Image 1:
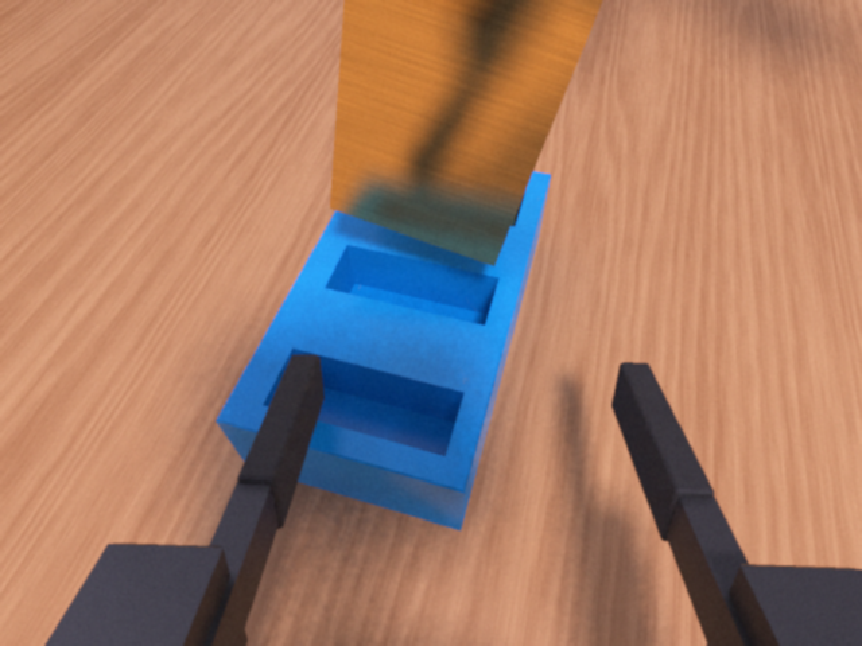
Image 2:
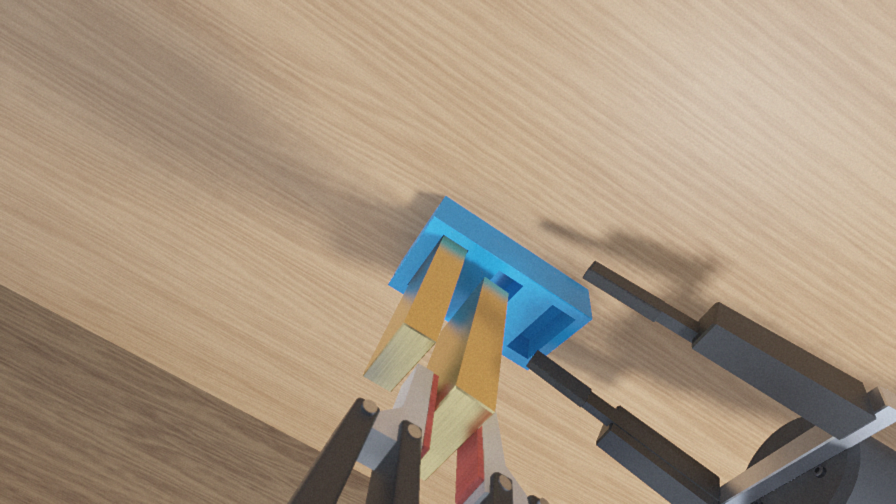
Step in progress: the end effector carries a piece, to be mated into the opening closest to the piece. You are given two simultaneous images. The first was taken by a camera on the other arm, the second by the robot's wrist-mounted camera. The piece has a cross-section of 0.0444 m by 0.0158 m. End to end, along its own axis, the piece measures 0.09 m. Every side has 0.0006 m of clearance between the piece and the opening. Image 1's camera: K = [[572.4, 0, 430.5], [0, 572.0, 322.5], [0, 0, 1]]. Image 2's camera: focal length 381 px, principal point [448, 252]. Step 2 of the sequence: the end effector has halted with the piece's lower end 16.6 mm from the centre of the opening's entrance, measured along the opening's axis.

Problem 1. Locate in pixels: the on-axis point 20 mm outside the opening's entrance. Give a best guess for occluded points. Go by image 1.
[409, 231]

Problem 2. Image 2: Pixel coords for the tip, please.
[473, 312]

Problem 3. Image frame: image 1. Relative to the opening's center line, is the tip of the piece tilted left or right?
left

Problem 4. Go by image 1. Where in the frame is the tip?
[420, 219]

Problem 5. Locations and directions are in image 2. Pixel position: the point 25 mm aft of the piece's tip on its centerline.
[467, 336]

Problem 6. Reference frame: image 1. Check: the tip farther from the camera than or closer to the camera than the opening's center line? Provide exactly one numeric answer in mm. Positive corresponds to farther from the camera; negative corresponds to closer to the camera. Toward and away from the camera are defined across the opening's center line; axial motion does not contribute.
7.6

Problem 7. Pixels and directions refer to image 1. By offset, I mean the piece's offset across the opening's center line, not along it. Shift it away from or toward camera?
Toward

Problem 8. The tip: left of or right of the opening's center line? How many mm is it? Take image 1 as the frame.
3.1 mm right

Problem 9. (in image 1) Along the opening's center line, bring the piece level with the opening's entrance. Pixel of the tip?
[422, 262]

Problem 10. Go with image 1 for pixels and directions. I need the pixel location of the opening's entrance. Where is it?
[412, 282]

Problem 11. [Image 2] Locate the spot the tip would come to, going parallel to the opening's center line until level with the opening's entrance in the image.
[478, 294]

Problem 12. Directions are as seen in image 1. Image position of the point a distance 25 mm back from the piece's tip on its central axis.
[439, 138]

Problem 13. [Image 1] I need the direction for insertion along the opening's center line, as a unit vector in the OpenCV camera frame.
[0.01, 0.58, 0.81]

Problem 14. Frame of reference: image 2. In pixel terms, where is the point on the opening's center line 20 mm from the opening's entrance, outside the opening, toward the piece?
[484, 324]

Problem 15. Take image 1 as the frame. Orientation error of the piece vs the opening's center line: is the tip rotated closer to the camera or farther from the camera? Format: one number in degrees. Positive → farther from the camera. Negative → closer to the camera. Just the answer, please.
-1

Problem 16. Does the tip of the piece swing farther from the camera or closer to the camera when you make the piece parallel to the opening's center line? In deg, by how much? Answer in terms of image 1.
1° farther

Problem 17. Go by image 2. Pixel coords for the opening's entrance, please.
[488, 301]
